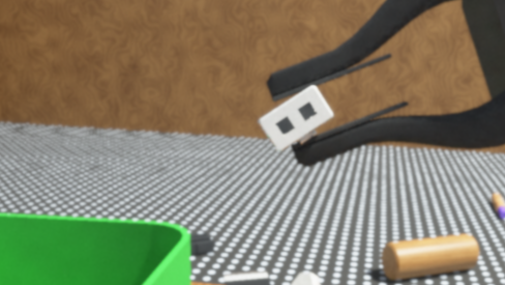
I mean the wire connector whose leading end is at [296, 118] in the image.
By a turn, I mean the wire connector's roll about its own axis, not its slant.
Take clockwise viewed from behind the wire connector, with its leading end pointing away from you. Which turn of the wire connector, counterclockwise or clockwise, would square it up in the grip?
Counterclockwise
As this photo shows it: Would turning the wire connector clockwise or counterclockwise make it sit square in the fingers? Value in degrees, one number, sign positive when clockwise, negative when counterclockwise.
12
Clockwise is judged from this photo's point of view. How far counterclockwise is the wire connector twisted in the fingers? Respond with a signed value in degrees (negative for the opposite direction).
12
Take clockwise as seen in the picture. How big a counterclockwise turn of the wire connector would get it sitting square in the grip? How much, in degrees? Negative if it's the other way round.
-12
